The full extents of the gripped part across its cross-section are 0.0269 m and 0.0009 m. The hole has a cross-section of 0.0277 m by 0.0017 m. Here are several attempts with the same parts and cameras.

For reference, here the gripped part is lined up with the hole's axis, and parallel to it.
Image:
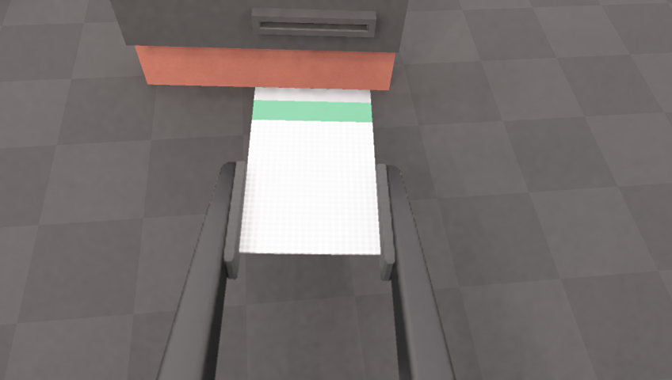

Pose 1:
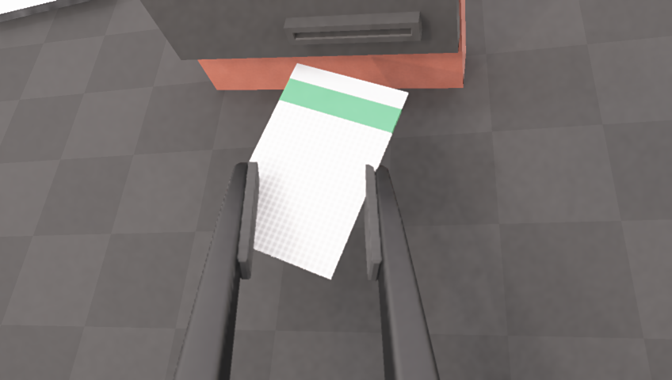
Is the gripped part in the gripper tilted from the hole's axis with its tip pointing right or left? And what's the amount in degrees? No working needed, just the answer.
12.3° right
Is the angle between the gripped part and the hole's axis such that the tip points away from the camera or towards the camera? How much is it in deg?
11.0° towards
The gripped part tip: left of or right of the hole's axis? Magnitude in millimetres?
2 mm right
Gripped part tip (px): (351, 78)
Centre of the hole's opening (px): (350, 34)
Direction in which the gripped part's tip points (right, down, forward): [0.39, -0.89, 0.25]
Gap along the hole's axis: 13 mm

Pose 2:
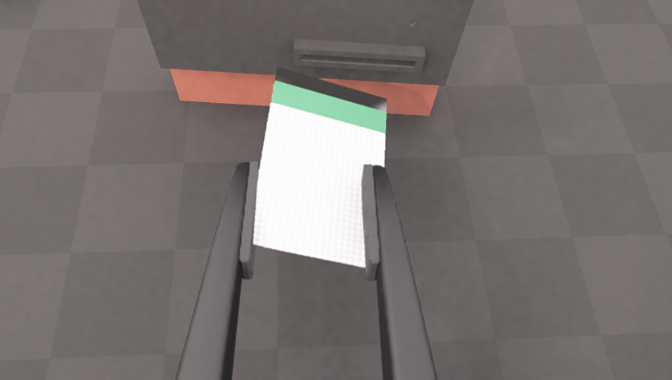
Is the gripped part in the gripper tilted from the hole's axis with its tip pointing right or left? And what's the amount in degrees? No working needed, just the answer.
2.0° right
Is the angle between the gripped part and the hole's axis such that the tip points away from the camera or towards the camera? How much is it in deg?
0.9° towards
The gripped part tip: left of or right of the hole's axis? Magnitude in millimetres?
6 mm left
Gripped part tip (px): (333, 84)
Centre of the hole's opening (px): (358, 61)
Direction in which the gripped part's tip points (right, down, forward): [0.08, -0.88, 0.47]
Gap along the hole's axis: 10 mm

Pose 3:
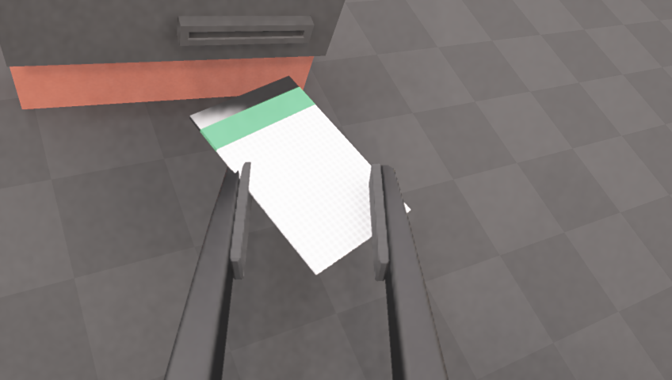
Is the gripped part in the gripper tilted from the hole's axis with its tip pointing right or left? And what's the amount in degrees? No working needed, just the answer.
20.2° left
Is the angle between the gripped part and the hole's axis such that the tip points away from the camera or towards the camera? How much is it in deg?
8.1° towards
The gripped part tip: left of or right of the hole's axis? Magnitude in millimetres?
6 mm left
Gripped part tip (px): (242, 95)
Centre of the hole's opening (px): (249, 35)
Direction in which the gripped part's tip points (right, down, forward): [-0.63, -0.73, 0.27]
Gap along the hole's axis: 16 mm

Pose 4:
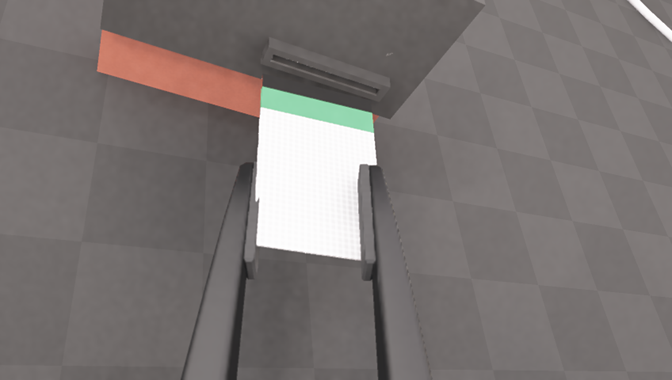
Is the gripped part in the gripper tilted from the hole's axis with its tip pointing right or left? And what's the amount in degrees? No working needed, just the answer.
1.6° left
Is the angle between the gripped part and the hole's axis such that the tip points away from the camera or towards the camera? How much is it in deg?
0.6° towards
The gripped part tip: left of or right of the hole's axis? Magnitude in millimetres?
2 mm left
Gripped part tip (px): (318, 88)
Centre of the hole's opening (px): (327, 76)
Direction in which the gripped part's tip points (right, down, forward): [-0.03, -0.85, 0.53]
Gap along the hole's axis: 5 mm

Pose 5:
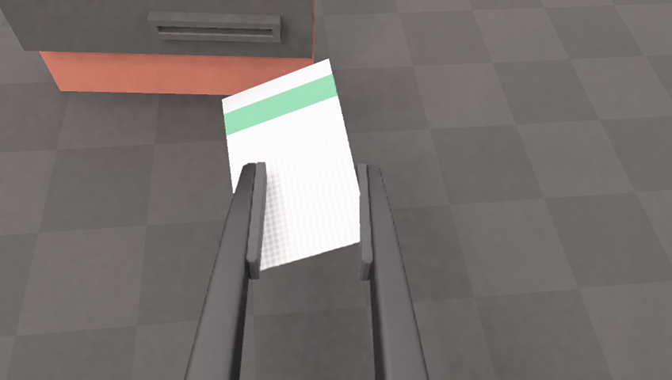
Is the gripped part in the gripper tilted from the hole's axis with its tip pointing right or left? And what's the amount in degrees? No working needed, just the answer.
11.7° left
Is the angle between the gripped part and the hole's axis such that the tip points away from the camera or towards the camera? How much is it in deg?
6.2° towards
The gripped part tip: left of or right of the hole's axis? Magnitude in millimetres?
15 mm right
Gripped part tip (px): (274, 80)
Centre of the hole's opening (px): (215, 31)
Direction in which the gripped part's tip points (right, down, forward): [-0.18, -0.89, 0.41]
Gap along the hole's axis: 16 mm

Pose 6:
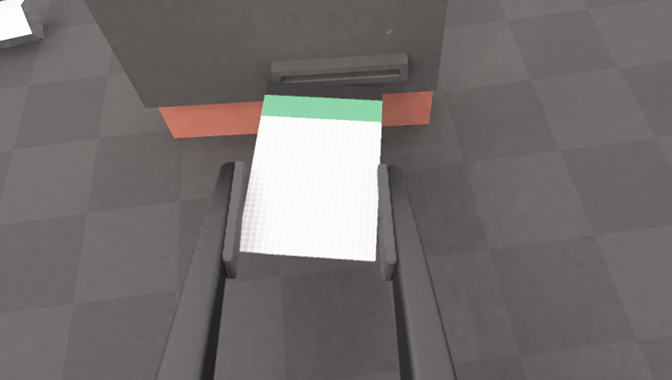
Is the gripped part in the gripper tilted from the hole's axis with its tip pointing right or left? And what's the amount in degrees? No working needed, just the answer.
5.2° right
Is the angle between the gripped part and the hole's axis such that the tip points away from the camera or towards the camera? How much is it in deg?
1.5° towards
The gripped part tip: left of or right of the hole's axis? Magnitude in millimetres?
4 mm left
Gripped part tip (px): (324, 85)
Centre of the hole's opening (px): (339, 76)
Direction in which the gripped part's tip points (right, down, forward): [0.08, -0.87, 0.49]
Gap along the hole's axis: 3 mm

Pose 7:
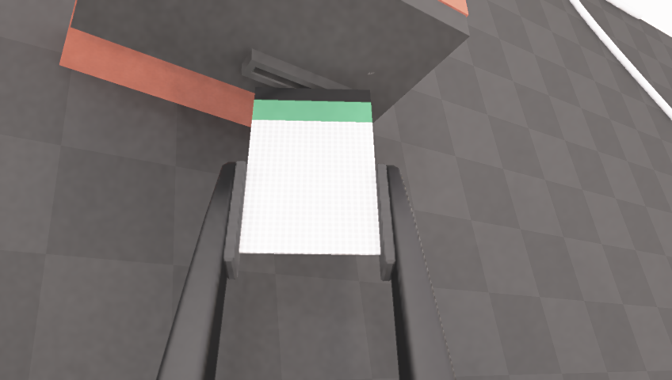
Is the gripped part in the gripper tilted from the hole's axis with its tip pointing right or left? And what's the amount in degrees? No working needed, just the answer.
1.1° right
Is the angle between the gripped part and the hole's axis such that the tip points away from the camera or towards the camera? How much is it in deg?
3.8° away
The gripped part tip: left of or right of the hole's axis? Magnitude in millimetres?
1 mm right
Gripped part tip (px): (312, 89)
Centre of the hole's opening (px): (307, 90)
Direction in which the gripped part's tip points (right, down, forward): [0.00, -0.84, 0.55]
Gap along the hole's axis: 1 mm
